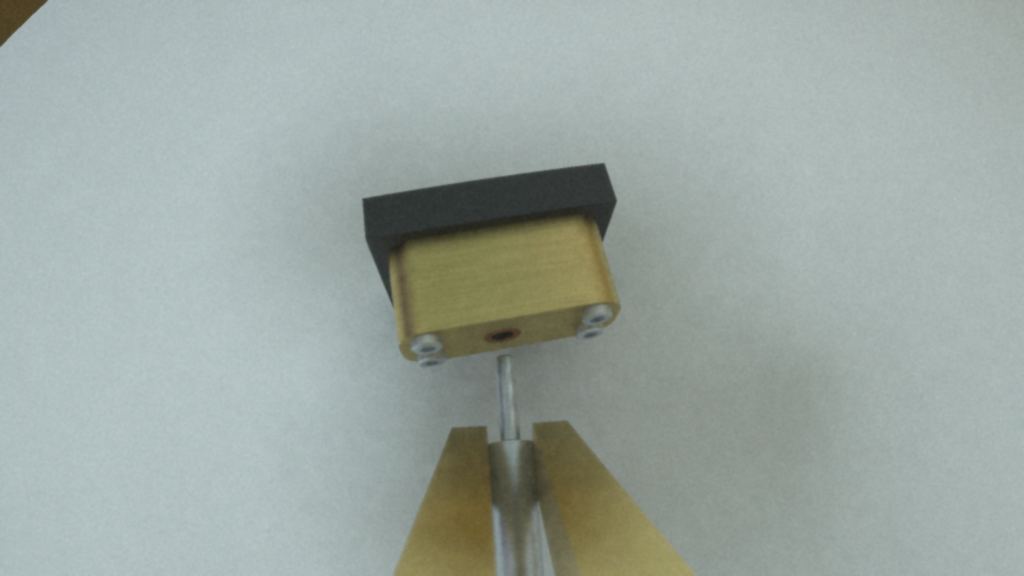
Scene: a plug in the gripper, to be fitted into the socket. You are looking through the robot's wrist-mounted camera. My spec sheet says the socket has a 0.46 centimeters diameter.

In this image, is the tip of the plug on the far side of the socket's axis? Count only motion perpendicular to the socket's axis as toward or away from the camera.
yes
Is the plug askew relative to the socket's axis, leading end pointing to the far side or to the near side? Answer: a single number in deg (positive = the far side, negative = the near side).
0.3
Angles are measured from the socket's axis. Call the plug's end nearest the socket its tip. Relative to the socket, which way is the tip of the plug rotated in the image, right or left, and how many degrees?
Right, 7.0 degrees
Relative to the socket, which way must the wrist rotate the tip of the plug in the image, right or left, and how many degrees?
Left, 7.0 degrees
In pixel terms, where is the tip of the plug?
[504, 356]
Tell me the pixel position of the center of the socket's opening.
[502, 335]
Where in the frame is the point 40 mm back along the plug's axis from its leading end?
[519, 555]
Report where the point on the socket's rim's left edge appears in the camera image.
[491, 338]
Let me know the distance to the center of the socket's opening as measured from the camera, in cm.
11.3 cm
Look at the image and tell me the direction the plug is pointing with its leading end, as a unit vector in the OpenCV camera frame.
[-0.07, -0.91, 0.40]
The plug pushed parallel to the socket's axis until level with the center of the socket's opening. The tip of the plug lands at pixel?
[502, 345]
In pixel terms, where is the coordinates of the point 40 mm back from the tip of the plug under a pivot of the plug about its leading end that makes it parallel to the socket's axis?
[544, 551]
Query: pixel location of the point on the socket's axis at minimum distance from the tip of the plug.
[504, 347]
